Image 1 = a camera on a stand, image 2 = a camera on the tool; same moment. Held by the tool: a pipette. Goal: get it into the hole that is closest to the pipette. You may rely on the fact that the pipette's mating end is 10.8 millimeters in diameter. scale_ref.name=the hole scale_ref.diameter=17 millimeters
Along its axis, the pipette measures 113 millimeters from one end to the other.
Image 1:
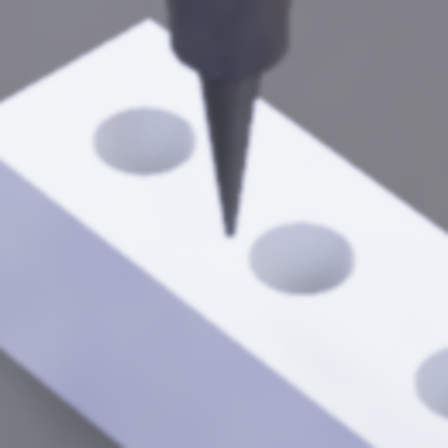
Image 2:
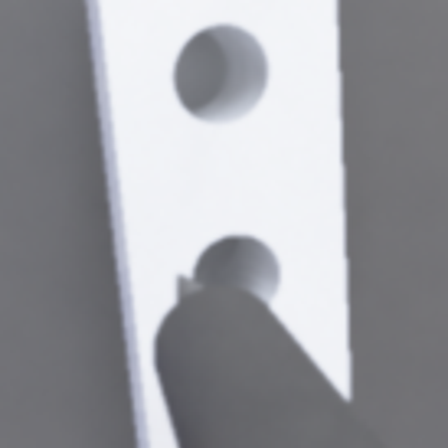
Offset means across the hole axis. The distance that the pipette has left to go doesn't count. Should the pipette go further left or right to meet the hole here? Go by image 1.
right
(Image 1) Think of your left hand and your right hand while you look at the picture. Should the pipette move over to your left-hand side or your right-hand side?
It should move over to the right-hand side.
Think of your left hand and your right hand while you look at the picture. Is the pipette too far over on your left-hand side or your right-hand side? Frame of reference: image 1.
It's too far over on the left-hand side.
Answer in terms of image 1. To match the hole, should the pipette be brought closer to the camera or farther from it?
Farther
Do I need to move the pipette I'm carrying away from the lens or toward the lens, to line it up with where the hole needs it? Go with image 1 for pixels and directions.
I need to move it away from the lens.
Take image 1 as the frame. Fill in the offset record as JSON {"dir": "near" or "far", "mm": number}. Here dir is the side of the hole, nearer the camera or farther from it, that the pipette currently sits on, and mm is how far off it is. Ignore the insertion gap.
{"dir": "near", "mm": 5.0}
